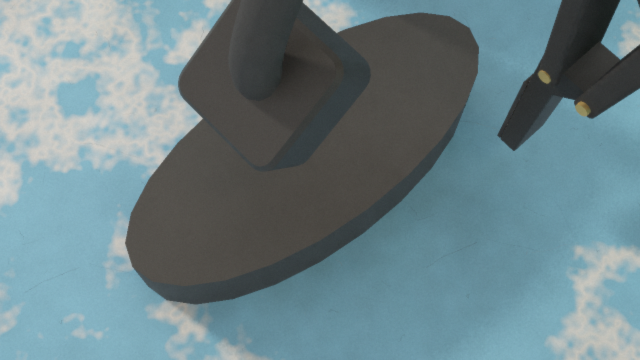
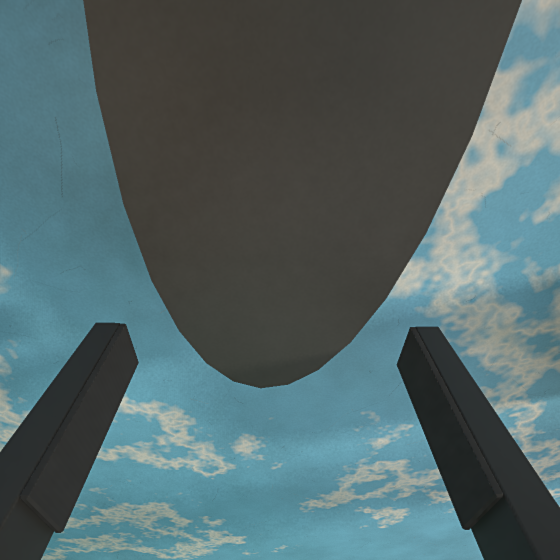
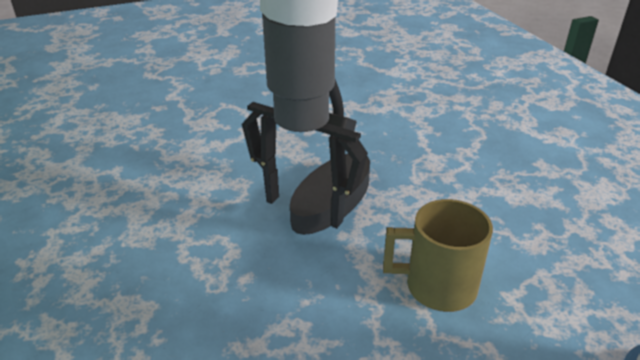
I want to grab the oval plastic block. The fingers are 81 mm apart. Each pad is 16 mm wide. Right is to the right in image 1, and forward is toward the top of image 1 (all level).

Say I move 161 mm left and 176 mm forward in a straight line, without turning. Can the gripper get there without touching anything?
No.
